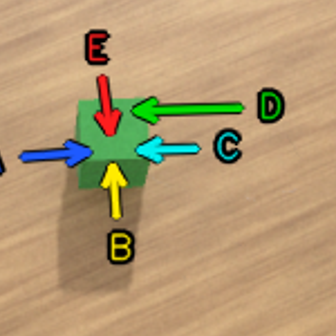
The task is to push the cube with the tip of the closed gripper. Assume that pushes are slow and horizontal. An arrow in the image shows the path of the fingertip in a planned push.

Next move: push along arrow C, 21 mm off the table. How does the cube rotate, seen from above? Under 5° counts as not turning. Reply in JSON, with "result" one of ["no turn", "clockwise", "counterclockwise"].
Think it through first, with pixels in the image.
The push goes from (195, 148) to (140, 150).
In the image, it goes mostly left.
The center of mass is at (111, 144). Projected to the push's height, it's at (113, 134).
The push's line passes below the center of mass.
Pushing left, below the center of mass, turns it clockwise.
Answer: {"result": "clockwise"}
